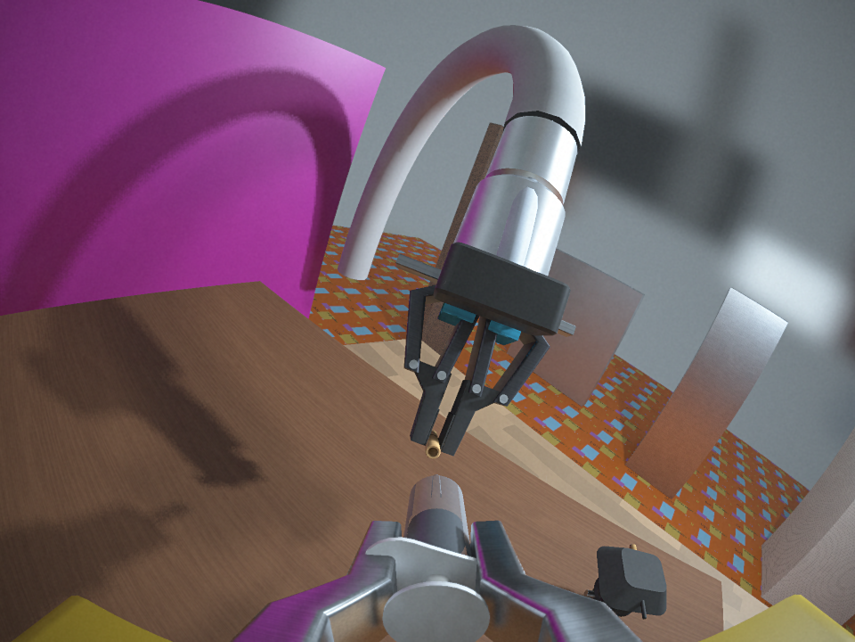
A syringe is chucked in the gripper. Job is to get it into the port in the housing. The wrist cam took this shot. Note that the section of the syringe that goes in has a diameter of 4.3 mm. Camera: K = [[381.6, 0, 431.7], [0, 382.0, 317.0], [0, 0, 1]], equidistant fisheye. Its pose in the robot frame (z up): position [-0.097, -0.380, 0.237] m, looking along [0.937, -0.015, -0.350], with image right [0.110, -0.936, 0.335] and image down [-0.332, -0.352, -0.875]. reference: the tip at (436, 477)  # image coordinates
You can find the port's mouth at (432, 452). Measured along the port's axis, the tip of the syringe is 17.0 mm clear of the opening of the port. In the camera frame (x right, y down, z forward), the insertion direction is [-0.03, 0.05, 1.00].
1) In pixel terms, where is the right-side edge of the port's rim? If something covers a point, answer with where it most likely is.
(438, 451)
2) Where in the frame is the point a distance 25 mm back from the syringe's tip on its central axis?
(436, 503)
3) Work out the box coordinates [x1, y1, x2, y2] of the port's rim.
[427, 447, 438, 456]
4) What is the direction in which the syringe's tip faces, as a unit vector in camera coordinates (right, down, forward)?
[0.01, 0.00, 1.00]
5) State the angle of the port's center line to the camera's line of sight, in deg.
17
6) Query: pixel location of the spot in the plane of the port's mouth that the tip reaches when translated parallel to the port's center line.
(434, 465)
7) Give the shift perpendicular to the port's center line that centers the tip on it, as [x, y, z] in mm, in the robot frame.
[2.5, 3.2, 5.7]
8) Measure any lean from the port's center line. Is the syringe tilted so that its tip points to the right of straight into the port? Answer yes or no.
yes
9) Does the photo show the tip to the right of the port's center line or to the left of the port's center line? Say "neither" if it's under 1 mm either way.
neither
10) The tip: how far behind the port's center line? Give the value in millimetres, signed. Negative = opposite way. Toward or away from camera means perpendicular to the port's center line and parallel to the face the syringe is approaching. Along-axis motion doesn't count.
+7
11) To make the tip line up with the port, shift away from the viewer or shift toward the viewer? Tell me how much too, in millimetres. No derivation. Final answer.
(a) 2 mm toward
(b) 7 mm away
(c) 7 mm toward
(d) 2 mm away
c
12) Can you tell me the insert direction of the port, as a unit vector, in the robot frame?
[0.91, 0.00, -0.40]
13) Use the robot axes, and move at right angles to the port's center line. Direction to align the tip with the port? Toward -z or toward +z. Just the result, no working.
+z
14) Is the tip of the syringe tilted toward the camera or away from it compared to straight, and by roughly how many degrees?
Toward the camera, 3°
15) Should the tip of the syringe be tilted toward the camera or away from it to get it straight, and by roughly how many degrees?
Away from the camera, 3°
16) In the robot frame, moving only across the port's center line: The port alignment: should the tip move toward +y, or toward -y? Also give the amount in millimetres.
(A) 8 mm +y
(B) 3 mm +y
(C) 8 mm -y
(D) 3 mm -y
B
